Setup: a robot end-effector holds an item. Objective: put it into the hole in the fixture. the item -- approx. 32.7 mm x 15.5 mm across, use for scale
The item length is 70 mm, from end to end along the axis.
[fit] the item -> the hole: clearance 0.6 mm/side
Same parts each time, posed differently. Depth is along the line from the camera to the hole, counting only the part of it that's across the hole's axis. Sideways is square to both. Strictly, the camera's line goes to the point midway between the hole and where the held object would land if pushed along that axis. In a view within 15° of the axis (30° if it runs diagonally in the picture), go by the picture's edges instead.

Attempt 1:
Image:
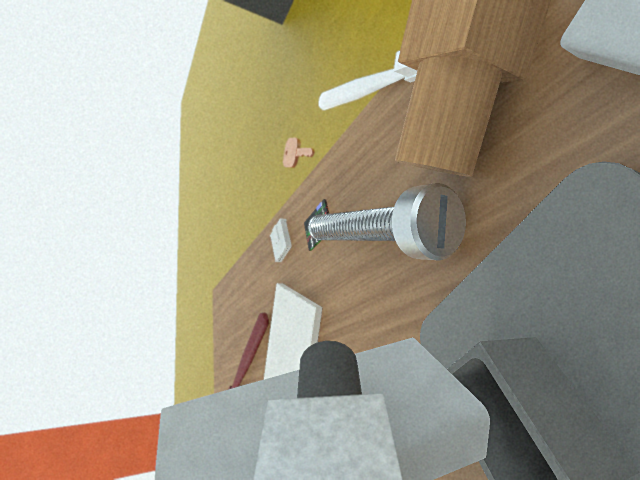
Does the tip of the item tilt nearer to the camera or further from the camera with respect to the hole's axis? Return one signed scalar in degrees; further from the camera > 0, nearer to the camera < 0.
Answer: -19
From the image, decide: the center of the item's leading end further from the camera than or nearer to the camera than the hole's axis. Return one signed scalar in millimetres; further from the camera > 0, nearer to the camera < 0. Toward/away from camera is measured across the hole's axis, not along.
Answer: 2
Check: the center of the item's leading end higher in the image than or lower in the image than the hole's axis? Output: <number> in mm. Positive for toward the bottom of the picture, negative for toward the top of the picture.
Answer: -11

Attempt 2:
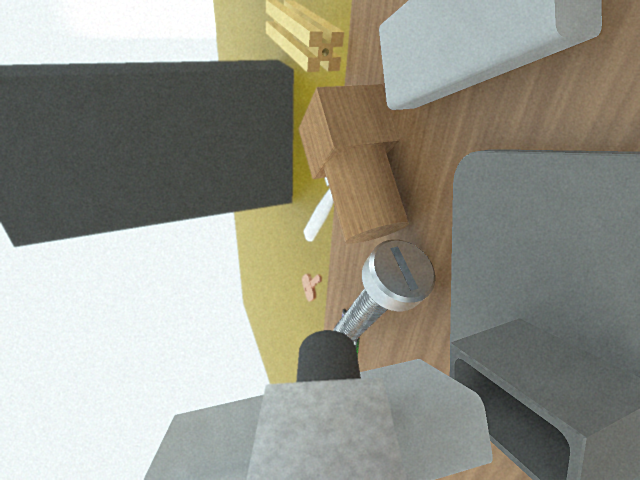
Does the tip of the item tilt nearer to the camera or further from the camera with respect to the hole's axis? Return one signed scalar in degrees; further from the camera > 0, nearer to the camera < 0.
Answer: -6
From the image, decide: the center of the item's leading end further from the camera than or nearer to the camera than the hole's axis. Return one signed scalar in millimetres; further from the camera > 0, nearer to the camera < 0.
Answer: 3
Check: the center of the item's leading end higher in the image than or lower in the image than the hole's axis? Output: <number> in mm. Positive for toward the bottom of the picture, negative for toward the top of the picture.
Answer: -8

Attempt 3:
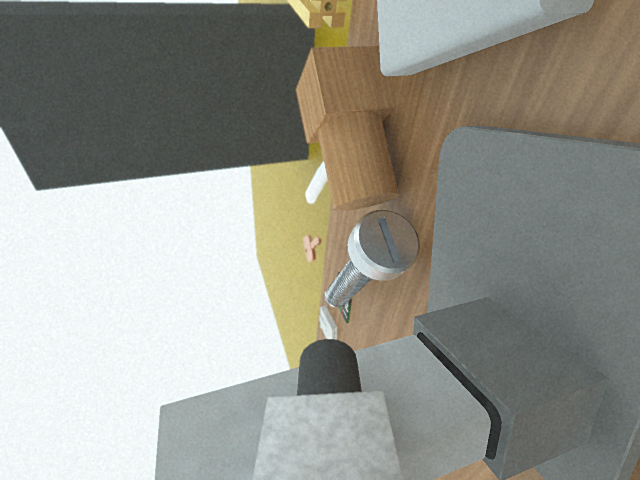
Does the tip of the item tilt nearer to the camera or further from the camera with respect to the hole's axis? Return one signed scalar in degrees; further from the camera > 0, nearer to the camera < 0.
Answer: 0
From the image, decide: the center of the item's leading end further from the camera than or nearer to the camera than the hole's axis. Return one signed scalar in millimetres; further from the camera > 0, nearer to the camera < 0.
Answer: 0
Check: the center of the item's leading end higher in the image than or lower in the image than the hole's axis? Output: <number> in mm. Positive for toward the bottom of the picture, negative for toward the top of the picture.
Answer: 0

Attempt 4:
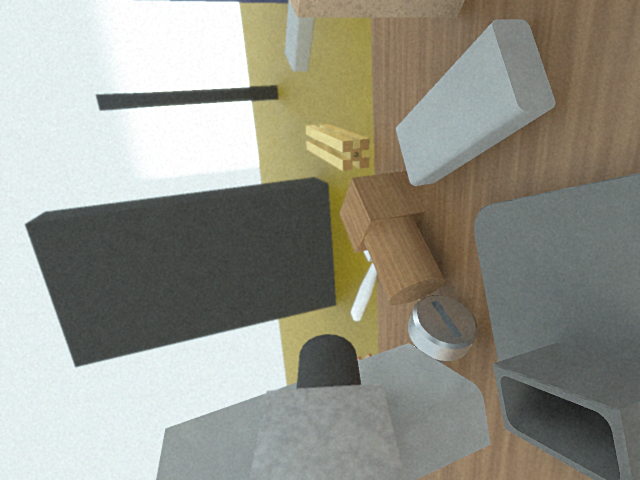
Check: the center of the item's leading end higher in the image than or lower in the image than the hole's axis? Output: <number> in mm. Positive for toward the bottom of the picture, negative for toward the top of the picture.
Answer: -16

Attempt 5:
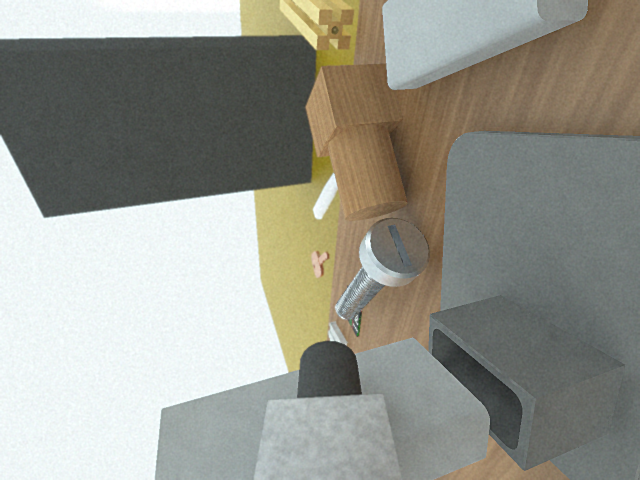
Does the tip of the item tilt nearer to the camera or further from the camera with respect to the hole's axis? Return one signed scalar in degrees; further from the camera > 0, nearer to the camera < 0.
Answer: 0
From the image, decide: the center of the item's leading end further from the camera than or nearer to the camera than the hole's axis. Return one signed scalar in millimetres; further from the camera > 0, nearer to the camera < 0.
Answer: 0
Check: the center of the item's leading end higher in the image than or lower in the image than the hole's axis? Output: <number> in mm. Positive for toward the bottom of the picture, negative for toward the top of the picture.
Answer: 0

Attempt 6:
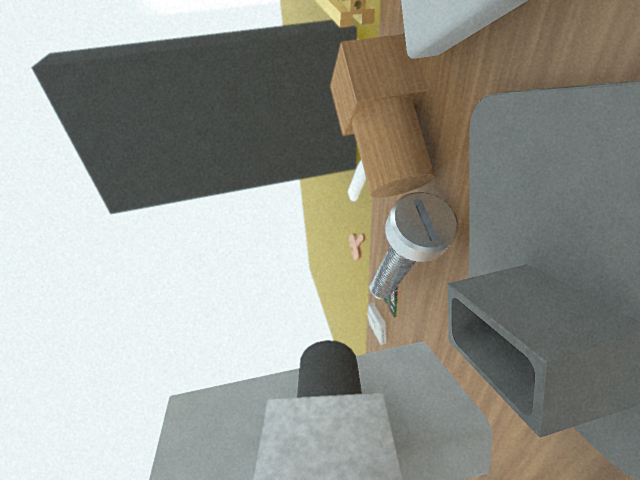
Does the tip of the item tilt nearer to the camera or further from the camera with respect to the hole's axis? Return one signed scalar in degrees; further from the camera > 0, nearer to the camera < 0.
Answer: 2
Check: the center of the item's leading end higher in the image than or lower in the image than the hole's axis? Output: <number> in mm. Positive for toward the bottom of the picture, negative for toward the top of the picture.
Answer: 9
